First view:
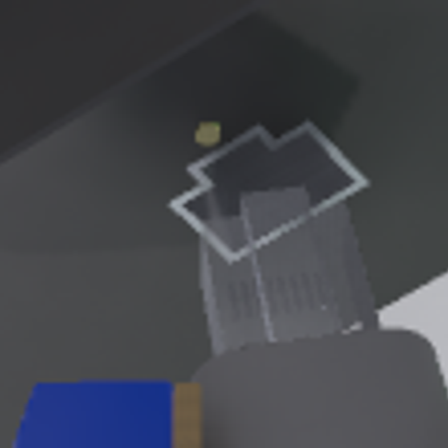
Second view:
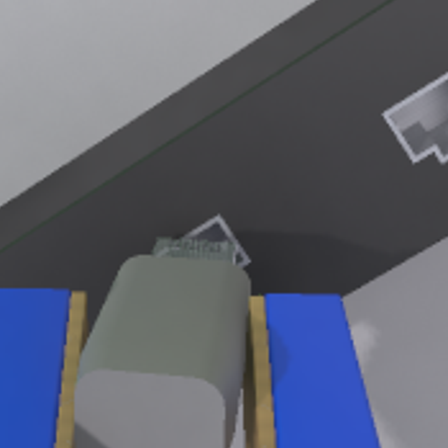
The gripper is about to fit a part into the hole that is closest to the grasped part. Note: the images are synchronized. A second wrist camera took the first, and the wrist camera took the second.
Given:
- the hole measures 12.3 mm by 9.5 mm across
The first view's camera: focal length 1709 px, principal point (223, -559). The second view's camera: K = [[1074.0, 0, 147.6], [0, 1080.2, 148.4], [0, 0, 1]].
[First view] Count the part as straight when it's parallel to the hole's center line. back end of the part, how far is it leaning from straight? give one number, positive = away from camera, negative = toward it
-2.6°
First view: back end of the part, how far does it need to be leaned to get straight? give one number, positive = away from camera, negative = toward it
+2.6°
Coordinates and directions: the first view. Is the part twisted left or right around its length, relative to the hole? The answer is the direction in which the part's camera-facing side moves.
right
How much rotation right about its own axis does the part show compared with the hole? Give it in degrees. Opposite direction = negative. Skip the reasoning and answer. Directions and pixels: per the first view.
35.3
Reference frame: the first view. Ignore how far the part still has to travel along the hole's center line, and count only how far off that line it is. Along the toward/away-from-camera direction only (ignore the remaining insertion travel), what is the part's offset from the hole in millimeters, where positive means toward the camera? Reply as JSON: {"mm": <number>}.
{"mm": -1.4}
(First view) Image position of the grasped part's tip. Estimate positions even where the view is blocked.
(272, 241)
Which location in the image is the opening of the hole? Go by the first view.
(269, 193)
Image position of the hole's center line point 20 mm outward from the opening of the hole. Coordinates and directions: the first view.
(299, 421)
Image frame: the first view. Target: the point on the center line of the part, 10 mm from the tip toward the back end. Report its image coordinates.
(297, 346)
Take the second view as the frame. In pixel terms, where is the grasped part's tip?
(196, 260)
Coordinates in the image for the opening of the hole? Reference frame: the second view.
(197, 261)
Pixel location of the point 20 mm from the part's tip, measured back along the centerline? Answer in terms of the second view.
(179, 321)
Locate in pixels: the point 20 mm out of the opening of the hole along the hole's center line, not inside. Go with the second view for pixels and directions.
(190, 314)
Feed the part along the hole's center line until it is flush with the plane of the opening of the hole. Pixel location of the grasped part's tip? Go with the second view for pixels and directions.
(197, 252)
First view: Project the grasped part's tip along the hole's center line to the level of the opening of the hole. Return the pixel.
(268, 205)
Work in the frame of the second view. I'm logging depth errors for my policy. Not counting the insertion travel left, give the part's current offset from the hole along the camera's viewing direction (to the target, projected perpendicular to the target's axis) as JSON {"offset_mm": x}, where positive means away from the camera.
{"offset_mm": -1.4}
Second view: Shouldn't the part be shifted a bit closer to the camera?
No
